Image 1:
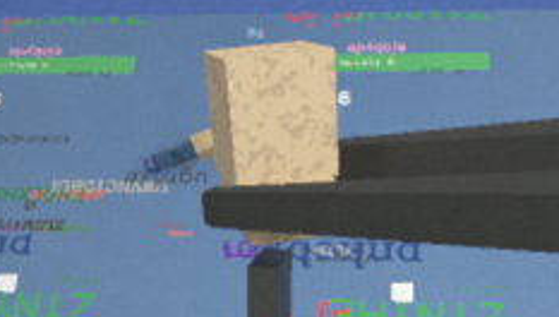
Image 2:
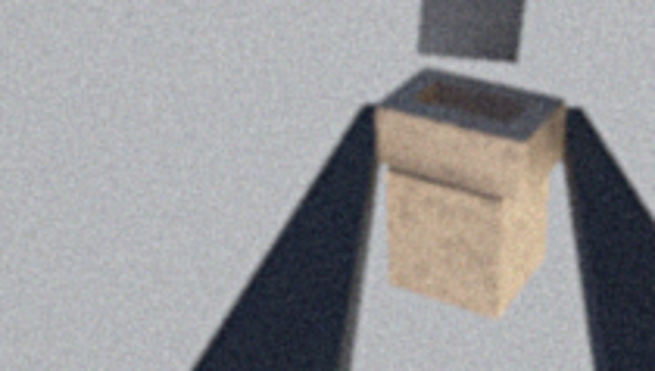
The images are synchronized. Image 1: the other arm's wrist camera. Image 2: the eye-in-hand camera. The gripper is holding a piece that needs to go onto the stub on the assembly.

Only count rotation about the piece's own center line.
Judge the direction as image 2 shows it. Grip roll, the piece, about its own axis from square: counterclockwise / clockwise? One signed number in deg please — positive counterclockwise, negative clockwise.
-26.6

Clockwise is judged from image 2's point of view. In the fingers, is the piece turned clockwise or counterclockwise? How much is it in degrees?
clockwise, 26.6°

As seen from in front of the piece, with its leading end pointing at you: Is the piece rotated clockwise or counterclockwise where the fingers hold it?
clockwise

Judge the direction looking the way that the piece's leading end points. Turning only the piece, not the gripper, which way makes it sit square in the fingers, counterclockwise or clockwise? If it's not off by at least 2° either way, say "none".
clockwise

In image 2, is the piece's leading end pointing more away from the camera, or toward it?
toward
